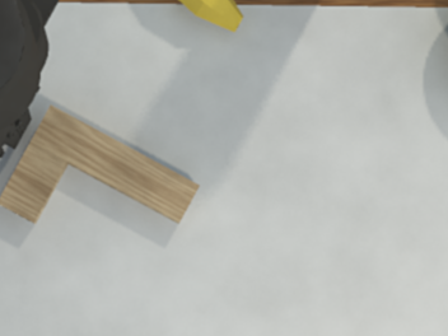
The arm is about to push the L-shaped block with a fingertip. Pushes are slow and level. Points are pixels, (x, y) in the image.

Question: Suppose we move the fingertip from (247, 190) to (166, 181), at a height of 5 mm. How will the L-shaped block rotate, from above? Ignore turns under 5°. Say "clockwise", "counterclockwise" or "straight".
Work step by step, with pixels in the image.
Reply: In the image, it goes mostly left.
The center of mass is at (91, 170).
The push's line passes through the center of mass.
Pushing left, through the center of mass, slides it with almost no turn.
Answer: straight
